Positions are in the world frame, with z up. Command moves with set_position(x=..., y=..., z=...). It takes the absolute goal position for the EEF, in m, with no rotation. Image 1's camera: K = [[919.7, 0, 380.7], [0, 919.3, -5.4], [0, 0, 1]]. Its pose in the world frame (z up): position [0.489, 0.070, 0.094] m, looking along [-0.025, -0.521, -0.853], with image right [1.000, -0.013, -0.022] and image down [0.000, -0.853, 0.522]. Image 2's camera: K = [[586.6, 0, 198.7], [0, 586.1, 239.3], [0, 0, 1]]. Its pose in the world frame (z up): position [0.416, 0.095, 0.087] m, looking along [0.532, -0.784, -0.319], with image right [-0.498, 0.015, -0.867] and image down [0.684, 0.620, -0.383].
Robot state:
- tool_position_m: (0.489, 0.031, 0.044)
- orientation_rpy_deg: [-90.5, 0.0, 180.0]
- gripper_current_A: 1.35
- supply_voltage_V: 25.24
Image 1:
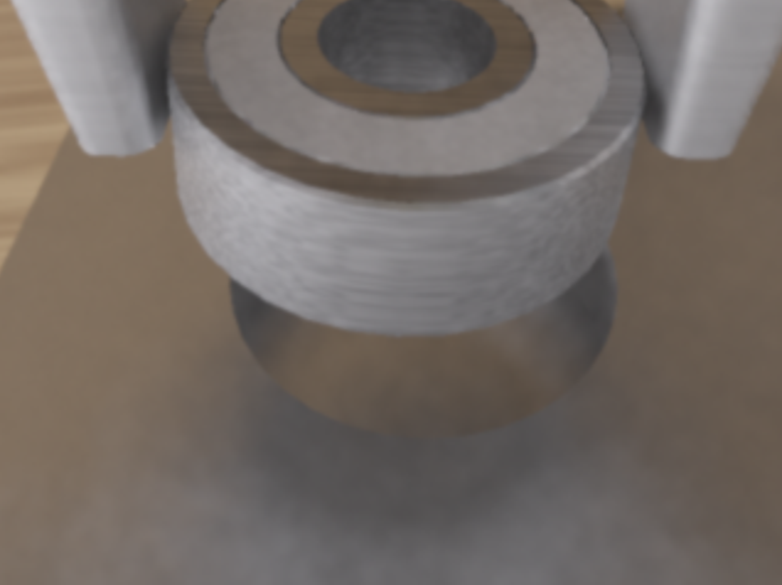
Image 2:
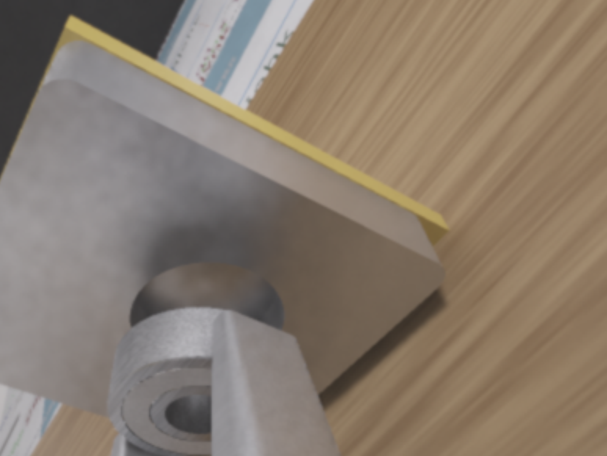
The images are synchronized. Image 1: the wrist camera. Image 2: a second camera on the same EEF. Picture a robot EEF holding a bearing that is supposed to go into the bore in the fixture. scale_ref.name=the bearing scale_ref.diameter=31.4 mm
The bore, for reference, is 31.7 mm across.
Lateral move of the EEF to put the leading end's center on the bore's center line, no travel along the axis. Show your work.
Now at (0.489, 0.031, 0.044)
Move by (0.002, 0.000, -0.003)
x: 0.489 + 0.002 = 0.491
y: 0.031 + 0.000 = 0.031
z: 0.044 - 0.003 = 0.041
Answer: set_position(x=0.491, y=0.031, z=0.041)

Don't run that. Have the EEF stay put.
set_position(x=0.489, y=0.031, z=0.044)
